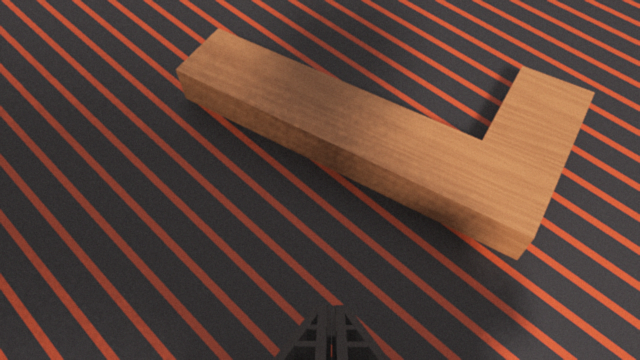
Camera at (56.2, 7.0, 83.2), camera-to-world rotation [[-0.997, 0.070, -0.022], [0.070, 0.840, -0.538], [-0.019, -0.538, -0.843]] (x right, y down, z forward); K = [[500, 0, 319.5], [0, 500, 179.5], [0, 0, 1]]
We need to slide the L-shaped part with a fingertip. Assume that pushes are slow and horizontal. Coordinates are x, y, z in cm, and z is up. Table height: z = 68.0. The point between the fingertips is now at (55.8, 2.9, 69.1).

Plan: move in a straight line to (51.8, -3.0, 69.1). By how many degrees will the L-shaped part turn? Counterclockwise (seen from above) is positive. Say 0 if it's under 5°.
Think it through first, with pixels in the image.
The push goes from (331, 325) to (432, 147).
In the image, it goes mostly up.
The center of mass is at (392, 131). Projected to the push's height, it's at (393, 126).
The push's line passes right of the center of mass.
Pushing up, right of the center of mass, turns it counterclockwise.
Answer: 16

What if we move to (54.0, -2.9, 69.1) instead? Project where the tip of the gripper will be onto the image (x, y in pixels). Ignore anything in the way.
(370, 155)
